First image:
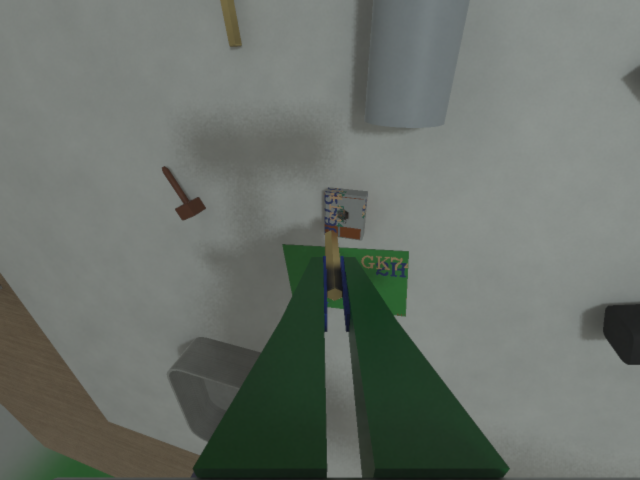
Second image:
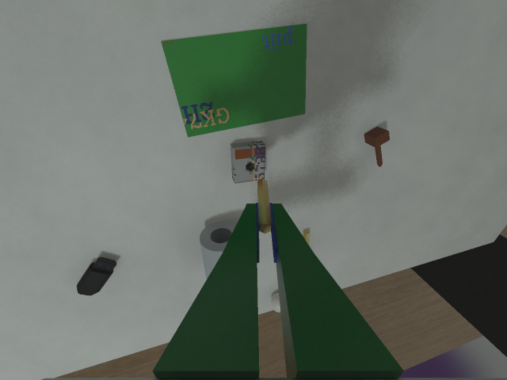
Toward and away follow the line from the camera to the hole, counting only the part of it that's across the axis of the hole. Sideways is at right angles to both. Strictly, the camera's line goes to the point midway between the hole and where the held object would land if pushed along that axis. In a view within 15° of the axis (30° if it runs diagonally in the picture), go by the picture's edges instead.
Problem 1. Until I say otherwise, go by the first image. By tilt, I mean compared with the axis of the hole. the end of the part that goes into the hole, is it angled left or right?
left
